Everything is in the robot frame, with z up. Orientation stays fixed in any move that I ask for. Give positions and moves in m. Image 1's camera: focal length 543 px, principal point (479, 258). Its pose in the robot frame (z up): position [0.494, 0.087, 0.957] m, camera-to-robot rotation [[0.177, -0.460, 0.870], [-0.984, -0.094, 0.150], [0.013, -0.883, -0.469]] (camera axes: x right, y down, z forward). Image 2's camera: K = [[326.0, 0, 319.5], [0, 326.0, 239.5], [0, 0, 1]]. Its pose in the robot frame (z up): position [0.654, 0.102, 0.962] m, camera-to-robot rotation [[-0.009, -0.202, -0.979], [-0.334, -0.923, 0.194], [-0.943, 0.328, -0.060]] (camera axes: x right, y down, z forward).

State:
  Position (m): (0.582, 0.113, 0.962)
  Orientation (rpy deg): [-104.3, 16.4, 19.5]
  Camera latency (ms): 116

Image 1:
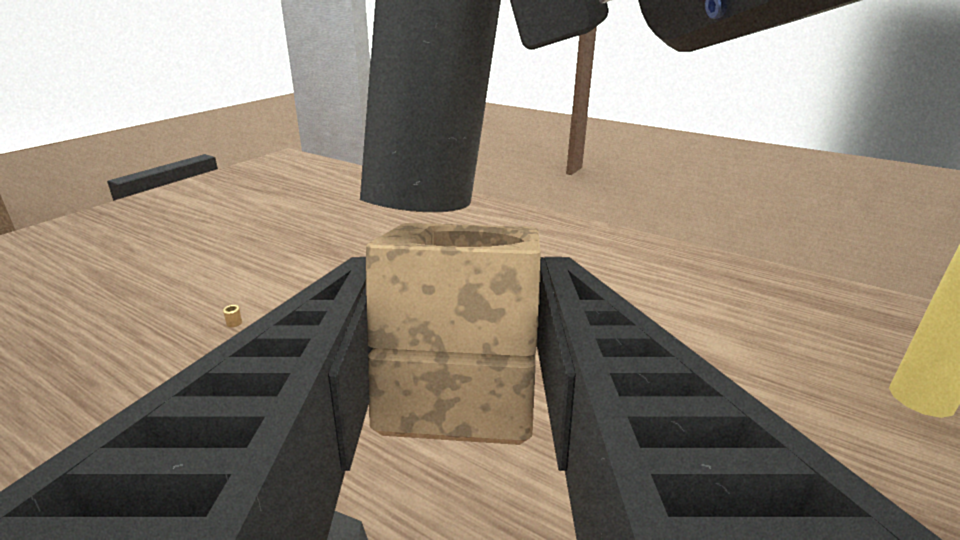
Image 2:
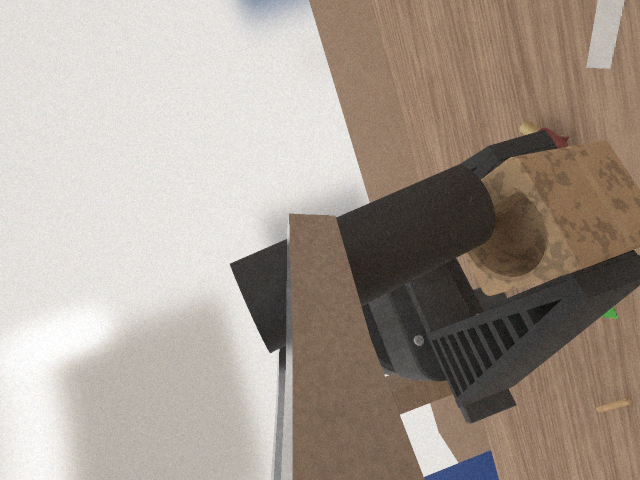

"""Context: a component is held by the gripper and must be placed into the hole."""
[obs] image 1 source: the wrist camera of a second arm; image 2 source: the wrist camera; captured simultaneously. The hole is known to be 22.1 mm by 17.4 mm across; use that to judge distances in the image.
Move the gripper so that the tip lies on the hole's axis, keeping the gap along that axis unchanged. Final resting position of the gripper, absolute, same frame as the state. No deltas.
(0.583, 0.104, 0.962)
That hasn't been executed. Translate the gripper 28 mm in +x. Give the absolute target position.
(0.610, 0.113, 0.962)
